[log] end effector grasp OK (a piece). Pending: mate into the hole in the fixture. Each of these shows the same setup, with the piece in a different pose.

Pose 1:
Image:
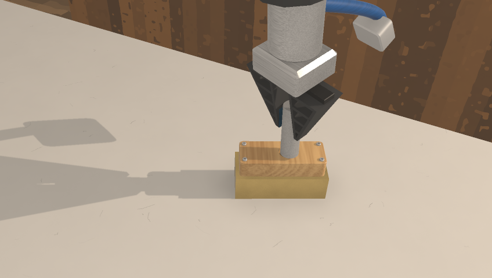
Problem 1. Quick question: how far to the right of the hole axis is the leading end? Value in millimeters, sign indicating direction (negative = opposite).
+1.5

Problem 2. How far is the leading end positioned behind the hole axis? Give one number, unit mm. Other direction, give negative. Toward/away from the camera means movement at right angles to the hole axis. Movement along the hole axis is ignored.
-4.3
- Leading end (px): [289, 152]
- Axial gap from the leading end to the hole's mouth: 3.0 mm

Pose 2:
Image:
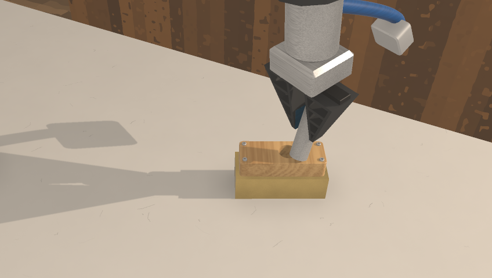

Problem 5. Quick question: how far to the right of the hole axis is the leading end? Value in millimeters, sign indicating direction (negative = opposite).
+11.9

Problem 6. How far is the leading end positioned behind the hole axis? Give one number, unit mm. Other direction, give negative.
-9.0
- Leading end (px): [298, 156]
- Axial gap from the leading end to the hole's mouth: 3.4 mm

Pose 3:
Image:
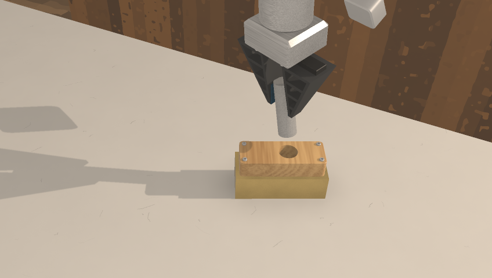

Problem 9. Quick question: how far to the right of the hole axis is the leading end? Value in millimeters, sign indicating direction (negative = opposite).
-3.2

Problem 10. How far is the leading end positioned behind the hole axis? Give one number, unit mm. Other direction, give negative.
+6.1
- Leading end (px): [287, 132]
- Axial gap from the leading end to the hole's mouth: 22.3 mm

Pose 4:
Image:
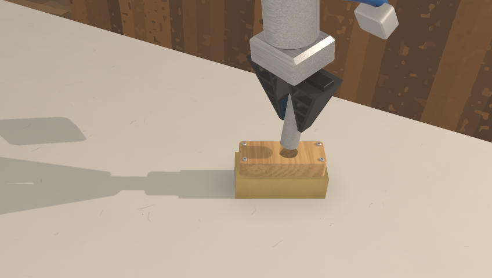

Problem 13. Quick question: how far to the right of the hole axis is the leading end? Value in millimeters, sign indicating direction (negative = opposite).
+0.3

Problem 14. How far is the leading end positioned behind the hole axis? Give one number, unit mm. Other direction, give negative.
-1.9
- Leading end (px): [289, 143]
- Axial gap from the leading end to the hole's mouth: 14.4 mm

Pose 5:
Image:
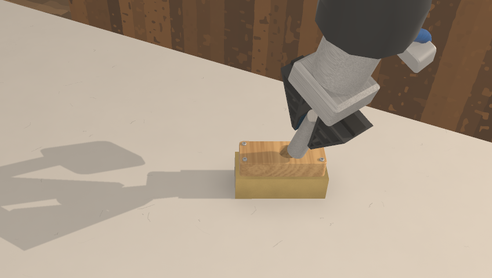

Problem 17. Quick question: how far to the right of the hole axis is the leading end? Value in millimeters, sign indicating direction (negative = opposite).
+8.6

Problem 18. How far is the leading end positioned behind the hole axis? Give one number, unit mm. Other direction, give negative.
-8.5
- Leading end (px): [296, 150]
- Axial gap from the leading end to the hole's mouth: 10.7 mm

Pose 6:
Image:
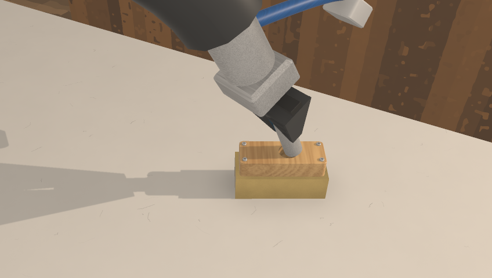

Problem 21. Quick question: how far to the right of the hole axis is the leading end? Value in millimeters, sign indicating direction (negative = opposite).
+5.4
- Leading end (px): [293, 149]
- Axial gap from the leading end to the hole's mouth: 3.8 mm

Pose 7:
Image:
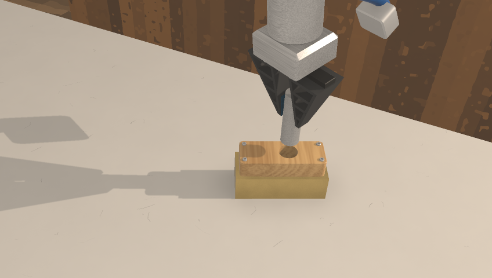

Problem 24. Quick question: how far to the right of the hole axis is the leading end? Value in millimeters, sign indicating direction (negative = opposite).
0.0

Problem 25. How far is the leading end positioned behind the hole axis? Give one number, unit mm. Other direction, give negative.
0.0
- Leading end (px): [289, 139]
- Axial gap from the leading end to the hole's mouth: 17.6 mm

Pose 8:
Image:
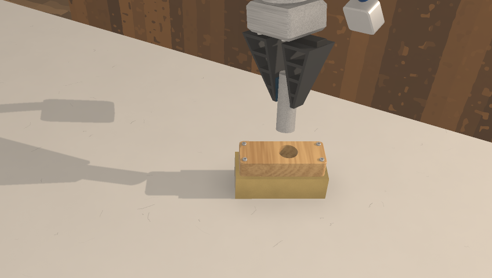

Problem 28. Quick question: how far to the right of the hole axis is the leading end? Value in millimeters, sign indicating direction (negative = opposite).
-6.0

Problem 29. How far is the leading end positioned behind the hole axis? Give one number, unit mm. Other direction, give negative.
+3.7
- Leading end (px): [285, 129]
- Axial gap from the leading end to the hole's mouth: 28.7 mm
